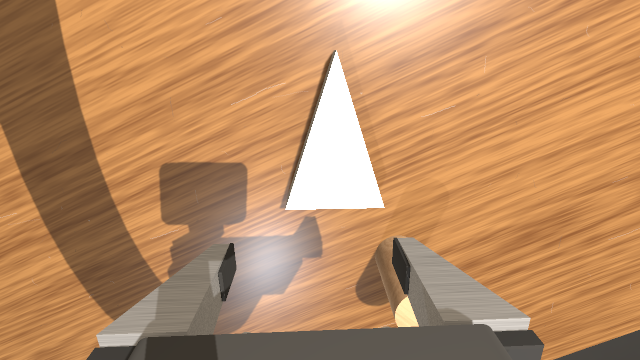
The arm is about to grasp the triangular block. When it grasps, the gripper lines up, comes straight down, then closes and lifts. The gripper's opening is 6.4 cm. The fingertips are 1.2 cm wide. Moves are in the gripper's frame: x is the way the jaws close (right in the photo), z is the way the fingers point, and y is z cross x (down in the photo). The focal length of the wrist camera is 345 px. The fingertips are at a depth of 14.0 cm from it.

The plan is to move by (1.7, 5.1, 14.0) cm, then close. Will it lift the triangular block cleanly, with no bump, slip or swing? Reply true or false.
false

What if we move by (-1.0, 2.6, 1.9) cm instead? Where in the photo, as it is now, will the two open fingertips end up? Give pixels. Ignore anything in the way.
(227, 281) and (359, 277)

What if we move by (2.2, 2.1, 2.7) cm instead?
(294, 260) and (421, 256)

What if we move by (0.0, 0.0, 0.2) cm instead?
(236, 252) and (391, 247)

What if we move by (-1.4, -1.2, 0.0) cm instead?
(196, 230) and (359, 225)

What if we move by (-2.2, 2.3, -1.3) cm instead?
(179, 326) and (342, 319)

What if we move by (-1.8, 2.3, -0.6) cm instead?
(195, 313) and (350, 307)

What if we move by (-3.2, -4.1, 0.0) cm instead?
(136, 160) and (312, 156)

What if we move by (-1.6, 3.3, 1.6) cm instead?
(215, 299) and (348, 294)
